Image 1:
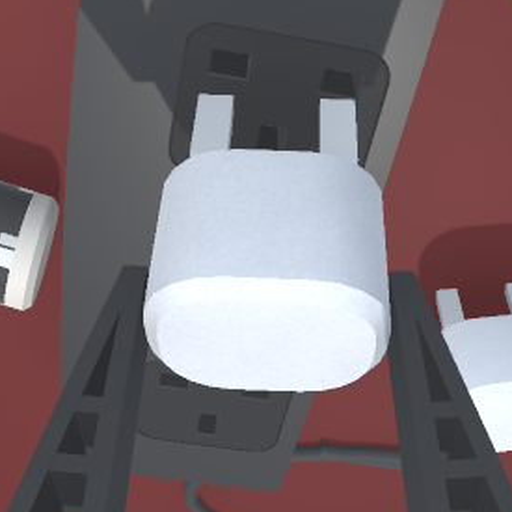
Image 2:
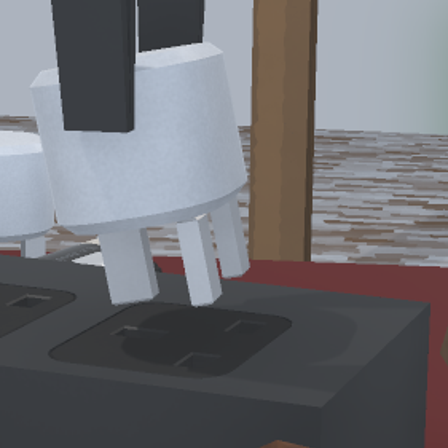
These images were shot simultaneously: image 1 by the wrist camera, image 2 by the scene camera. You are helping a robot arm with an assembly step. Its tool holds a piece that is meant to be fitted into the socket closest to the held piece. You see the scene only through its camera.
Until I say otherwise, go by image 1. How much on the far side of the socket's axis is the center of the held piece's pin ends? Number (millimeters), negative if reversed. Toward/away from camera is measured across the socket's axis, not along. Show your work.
Image 1: tip at (275, 140), socket at (276, 115)
Image 2: tip at (174, 294), socket at (176, 337)
Let g be the gap along the axis, d the offset away from image 1's camera, and s the offset to the right in image 1
s ≈ -0.1 mm
In image 1 it looks 4.7 mm out along the axis: 0.51 g + 0.86 d = 4.7
In image 2 it looks 8.0 mm out along the axis: 0.95 g + 0.08 d - 0.29 s = 8.0
Solving: g = 8.3 mm, d = 0.5 mm
=> +0.5

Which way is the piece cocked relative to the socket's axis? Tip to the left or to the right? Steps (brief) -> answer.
Tip at (275, 140)
30 mm back along its center line: (269, 267)
If it were straight, that would be at (275, 241)
The difference has a component of 5.8 px to the left
At about 6.14 px/mm, that's 5.8 / 6.14 = 0.9 mm
Its back end leans asin(0.9 / 30) = 2° that way, so its tip points to the right
=> right

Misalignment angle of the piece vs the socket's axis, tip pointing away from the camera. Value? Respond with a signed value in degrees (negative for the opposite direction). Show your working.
If it were straight, the piece would be seen about 33° from end-on
It's seen about 45° from end-on
Its back end leans 45 - 33 = 12° further from the camera, so its tip points nearer to the camera
=> -12

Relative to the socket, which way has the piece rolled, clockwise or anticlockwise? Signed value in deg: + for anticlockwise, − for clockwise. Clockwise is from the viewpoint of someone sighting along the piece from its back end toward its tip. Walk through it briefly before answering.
Across its tip, its midline runs from (202, 137) to (349, 142)
Matched to the socket, that would run from (202, 128) to (347, 151)
So it's rolled about 10° anticlockwise
=> +10
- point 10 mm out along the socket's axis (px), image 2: (176, 286)
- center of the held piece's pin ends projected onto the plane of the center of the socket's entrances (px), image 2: (173, 336)
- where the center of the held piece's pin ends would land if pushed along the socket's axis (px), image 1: (275, 117)
